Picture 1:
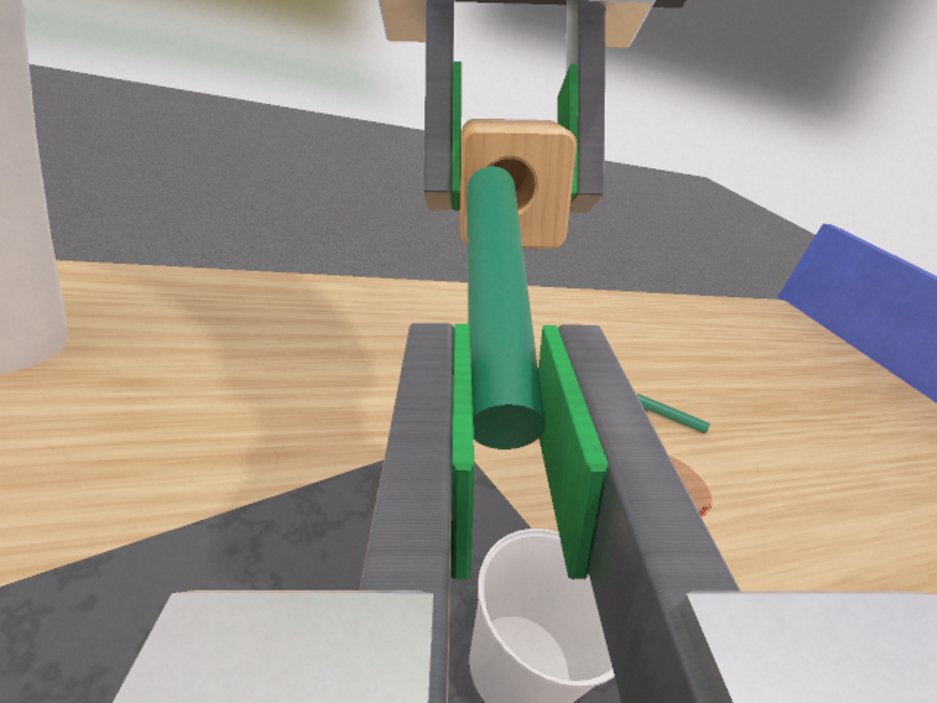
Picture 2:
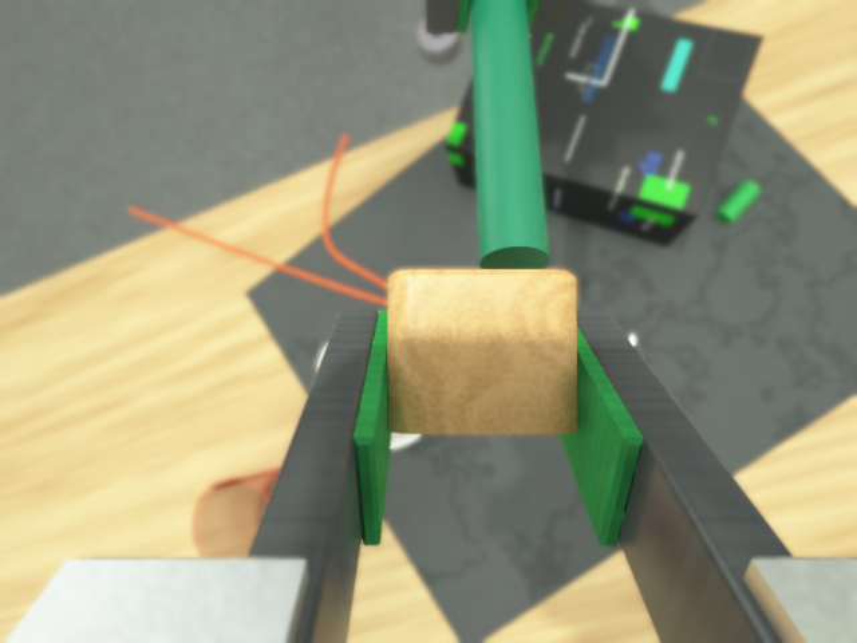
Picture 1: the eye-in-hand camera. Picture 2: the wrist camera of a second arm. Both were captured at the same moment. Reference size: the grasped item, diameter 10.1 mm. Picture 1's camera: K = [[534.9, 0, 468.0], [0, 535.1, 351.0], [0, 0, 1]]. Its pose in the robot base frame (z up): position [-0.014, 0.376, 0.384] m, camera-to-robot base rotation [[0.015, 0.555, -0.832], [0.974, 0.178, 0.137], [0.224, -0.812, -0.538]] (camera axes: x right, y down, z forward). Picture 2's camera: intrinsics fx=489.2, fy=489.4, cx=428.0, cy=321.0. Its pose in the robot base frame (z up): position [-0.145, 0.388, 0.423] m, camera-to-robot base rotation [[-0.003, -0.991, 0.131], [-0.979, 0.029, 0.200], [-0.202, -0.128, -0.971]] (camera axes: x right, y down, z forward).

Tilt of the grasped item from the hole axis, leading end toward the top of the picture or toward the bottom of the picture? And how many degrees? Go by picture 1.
up, 17.7 deg
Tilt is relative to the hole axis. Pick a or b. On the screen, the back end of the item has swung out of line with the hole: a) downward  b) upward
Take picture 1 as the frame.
a
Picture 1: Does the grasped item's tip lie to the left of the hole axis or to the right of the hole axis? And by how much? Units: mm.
left, 3.9 mm
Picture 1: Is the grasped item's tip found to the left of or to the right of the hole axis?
left
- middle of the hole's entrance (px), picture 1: x=508, y=187
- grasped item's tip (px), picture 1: x=491, y=188
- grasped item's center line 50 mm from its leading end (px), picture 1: x=502, y=363
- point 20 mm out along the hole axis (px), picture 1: x=517, y=210
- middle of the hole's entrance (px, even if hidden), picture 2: x=487, y=280
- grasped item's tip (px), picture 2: x=514, y=262
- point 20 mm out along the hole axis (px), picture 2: x=486, y=146
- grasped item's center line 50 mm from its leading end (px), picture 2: x=498, y=15
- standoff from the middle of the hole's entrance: 2.6 mm
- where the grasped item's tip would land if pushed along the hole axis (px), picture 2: x=514, y=280
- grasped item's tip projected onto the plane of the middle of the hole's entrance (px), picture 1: x=490, y=186
